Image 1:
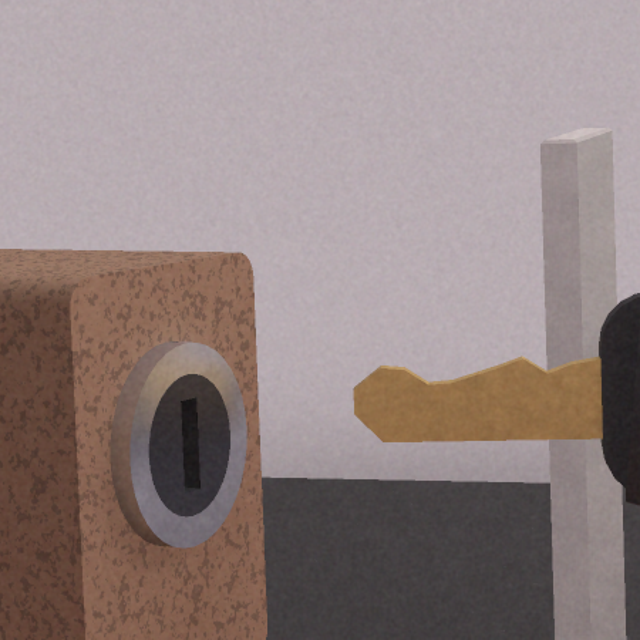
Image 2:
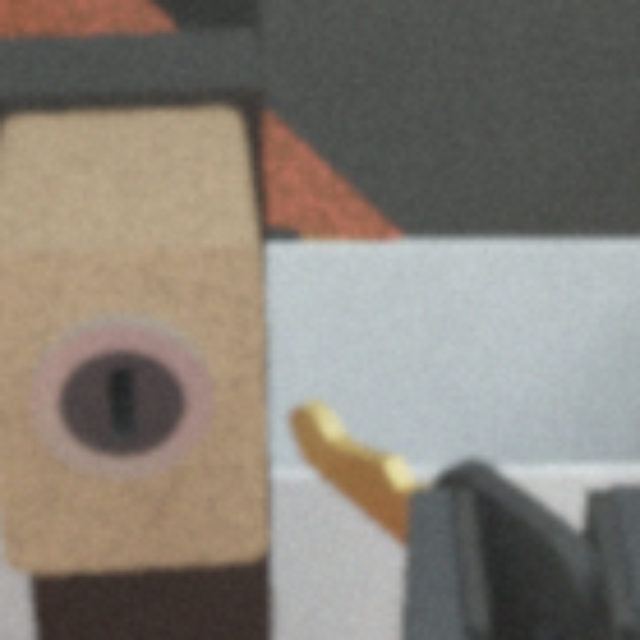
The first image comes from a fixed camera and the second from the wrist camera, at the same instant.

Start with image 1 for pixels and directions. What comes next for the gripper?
Swing the held key's tail end 5° down in the image and 29° closer to the camera, pivoting on its tip. Move the held key 6 mm down in the image and 19 mm closer to the camera. Then push it straight in.
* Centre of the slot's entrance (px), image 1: (190, 445)
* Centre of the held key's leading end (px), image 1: (354, 400)
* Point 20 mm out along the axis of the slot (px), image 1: (358, 458)
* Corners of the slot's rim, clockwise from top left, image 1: (180, 401), (196, 397), (200, 488), (184, 493)
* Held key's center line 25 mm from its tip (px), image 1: (592, 396)
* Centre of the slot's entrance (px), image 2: (122, 404)
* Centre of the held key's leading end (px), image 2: (296, 416)
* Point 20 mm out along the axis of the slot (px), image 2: (119, 506)
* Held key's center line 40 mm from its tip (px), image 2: (533, 608)
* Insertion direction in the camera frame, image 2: [-0.09, -0.47, 0.88]
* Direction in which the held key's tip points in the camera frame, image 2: [-0.56, -0.39, 0.73]
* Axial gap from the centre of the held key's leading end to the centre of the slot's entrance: 8 mm
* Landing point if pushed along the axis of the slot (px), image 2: (290, 379)
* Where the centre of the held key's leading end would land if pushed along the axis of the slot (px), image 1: (291, 397)
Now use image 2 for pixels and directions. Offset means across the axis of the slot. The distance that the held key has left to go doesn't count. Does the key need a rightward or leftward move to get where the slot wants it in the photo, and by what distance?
Leftward, 20 mm
